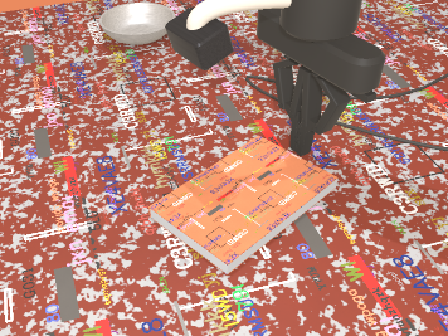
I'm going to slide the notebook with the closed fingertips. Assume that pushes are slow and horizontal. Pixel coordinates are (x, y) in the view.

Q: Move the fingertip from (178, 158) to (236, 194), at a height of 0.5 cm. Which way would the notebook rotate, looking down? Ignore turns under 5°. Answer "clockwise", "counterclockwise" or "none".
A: none

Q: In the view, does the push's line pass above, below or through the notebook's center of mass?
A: Through it

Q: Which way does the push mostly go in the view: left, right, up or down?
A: right
